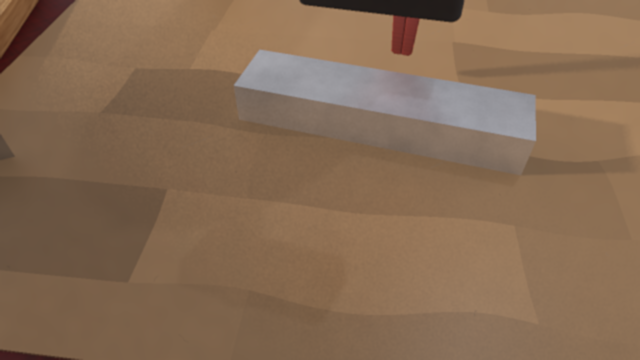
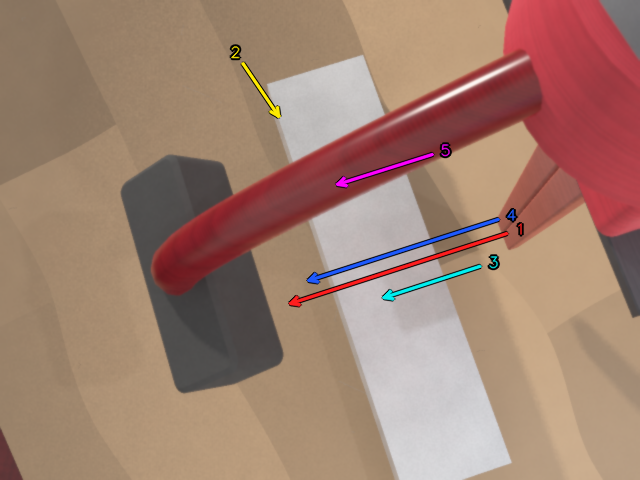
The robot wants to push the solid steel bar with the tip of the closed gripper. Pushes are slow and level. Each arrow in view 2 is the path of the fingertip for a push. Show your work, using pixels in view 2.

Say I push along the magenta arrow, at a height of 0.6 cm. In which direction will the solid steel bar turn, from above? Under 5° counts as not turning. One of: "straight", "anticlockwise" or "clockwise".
Center of mass: (381, 270)
Path: (432, 154) to (337, 184)
Looking along the push, its line passes 4.3 cm right of the center of mass.
Pushing on the right turns it counterclockwise.
Answer: anticlockwise
